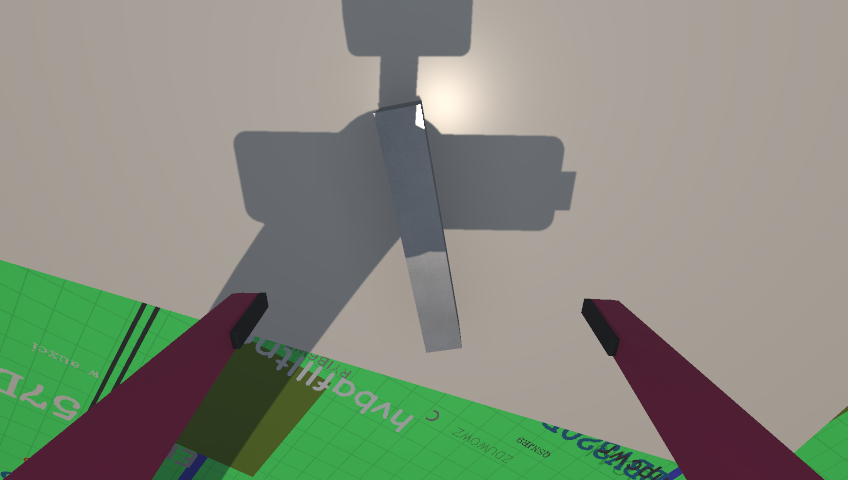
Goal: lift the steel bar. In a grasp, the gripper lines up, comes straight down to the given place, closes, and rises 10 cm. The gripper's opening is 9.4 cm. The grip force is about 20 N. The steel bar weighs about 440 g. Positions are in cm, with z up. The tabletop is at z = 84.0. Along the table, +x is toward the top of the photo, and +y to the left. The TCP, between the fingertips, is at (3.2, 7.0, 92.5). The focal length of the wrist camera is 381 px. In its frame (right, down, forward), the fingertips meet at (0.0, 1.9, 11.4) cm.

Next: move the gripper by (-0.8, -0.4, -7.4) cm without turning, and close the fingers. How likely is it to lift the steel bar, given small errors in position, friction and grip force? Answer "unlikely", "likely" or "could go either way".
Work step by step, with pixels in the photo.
Open fingertips: (338, 230) and (531, 233)
Their height above the table: 1.1 cm
Way in: clear.
The fingers overlap it by 1.4 cm from their tips.
Width at the pads: 1.9 cm
Once gripped, the pads press on it about 10° from head-on.
Weight: about 440 g
Center of mass: (424, 235), 0.1 cm horizontally from the middle of where it's gripped
The pads can hold that.
Answer: likely
